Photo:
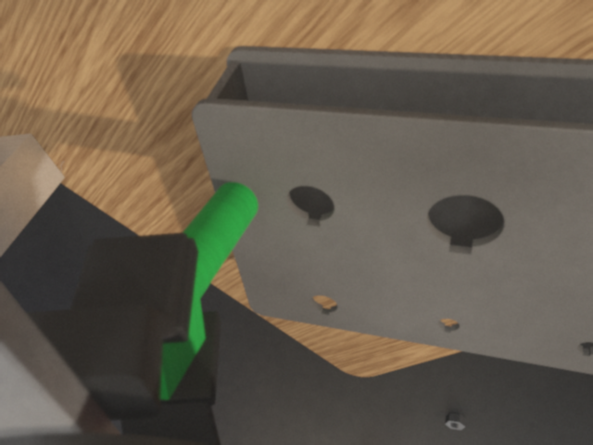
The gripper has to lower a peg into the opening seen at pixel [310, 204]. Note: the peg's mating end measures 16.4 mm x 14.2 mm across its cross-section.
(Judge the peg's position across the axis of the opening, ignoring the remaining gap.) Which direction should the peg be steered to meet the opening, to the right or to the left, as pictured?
It should be steered to the right.
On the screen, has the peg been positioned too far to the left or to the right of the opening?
It has been positioned too far to the left.
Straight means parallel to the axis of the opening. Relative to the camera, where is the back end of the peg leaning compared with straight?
Toward the camera
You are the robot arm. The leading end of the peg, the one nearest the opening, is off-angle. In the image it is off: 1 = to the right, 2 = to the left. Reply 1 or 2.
1
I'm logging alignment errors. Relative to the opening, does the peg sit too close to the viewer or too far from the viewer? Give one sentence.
It sits too far from the viewer.
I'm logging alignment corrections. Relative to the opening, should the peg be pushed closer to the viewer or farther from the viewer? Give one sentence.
It should be pushed closer to the viewer.
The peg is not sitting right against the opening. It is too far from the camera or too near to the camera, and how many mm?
Too far from the camera, by 10.5 mm.
